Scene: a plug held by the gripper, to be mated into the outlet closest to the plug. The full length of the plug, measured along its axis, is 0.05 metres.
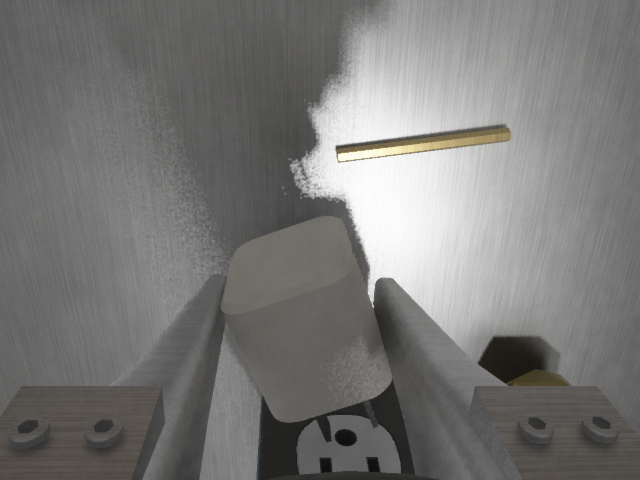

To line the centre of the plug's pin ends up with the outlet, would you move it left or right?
right
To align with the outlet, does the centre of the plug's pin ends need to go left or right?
right
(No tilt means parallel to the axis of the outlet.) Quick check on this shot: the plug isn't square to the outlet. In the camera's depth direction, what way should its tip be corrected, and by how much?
Toward the camera, 3.0°
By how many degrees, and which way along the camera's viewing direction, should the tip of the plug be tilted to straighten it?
3.0° toward the camera
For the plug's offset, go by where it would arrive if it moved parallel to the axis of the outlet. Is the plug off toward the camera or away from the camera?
away from the camera
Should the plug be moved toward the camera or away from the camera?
toward the camera
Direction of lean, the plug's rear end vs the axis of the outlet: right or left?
left
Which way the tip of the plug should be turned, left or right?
It should be turned to the left.
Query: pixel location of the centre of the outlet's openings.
(348, 453)
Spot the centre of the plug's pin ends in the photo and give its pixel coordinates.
(349, 413)
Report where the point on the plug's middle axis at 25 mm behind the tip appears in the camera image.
(319, 340)
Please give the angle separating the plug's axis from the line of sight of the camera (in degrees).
48.6
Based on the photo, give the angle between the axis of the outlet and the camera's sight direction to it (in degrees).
43.5
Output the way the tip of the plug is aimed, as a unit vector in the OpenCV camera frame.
[0.32, 0.86, 0.39]
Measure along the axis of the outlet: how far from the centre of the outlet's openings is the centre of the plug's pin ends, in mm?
10.6 mm
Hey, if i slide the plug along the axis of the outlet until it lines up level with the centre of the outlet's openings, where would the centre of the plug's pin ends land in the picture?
(346, 442)
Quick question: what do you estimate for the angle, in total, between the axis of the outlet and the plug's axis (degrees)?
21.9
